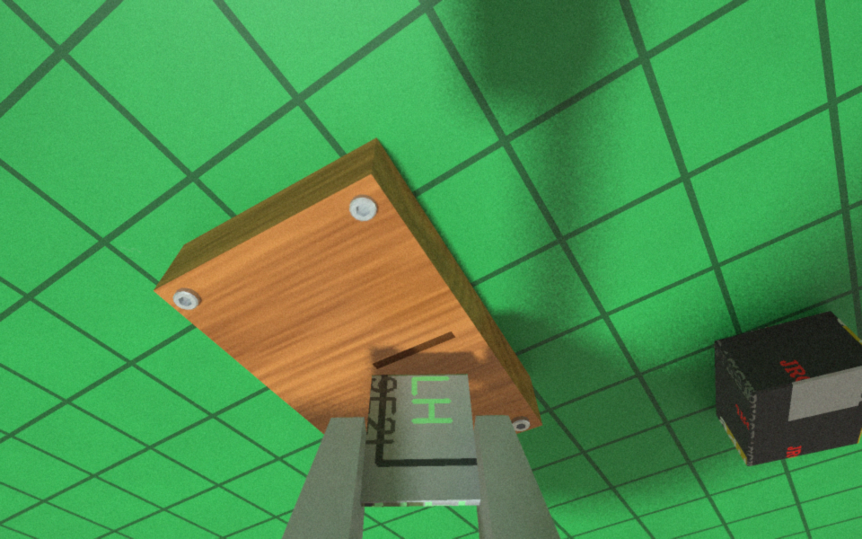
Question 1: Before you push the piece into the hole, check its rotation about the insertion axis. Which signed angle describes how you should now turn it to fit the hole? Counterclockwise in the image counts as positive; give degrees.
+29°
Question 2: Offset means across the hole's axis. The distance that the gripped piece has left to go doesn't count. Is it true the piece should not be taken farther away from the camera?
No
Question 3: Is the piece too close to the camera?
Yes.
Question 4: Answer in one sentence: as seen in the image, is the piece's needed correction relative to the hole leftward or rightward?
Its needed correction is leftward.
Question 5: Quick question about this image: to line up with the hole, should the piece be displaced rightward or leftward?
It should be displaced leftward.
